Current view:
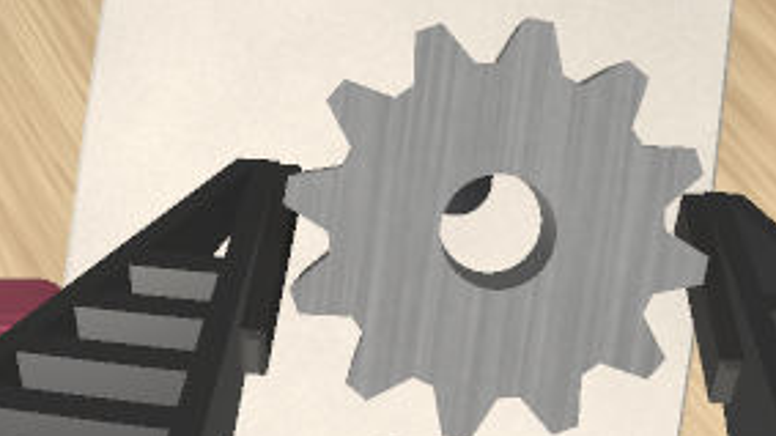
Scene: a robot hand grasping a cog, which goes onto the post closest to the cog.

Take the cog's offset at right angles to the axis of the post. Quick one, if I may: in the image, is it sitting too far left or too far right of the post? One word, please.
right

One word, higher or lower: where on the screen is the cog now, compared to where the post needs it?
lower

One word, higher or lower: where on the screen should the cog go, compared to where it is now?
higher

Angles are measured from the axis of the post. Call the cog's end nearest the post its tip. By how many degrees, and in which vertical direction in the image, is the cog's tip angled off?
2.2° up

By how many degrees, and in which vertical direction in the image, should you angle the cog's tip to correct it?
2.2° down

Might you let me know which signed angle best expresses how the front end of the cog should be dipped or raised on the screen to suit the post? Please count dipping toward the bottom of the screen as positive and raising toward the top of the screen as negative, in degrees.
+2.2°
